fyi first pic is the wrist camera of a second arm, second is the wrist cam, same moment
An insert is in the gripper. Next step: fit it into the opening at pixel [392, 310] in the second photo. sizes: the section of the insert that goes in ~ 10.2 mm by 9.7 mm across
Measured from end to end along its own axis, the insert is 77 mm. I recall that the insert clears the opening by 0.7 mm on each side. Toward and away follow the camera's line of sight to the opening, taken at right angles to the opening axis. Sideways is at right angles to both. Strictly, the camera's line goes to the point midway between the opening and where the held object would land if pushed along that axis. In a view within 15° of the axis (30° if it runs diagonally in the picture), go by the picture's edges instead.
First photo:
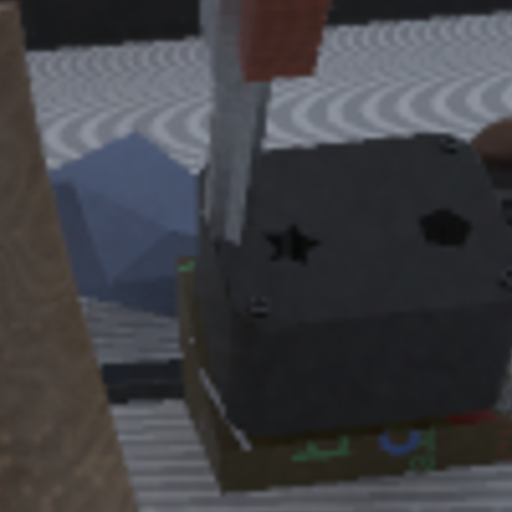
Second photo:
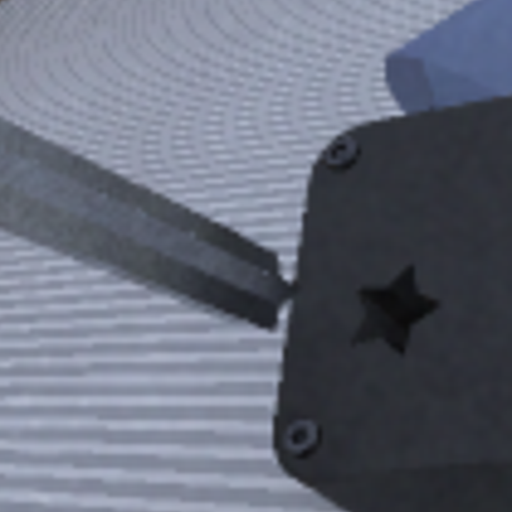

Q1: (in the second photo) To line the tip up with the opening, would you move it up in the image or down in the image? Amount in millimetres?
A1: Up, 8.4 mm
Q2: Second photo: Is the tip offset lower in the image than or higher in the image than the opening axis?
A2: Lower
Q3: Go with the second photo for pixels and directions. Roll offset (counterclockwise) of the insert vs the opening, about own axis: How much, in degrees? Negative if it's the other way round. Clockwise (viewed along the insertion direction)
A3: 0
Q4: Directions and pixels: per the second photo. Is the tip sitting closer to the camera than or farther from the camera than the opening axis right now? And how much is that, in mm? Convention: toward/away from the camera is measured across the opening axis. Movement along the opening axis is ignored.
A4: Farther, 10.5 mm
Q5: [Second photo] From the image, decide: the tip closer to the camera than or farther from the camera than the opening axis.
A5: Farther
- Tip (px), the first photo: [226, 225]
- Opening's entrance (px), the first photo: [291, 244]
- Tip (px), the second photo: [264, 295]
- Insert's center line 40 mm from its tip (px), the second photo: [39, 194]
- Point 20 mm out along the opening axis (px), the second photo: [306, 234]
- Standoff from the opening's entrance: 7.4 mm
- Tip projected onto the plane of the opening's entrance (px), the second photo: [296, 320]
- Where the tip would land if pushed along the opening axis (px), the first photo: [225, 250]
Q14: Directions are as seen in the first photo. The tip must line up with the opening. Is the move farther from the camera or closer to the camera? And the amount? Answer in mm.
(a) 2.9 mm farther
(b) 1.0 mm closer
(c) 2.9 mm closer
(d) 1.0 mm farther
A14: a
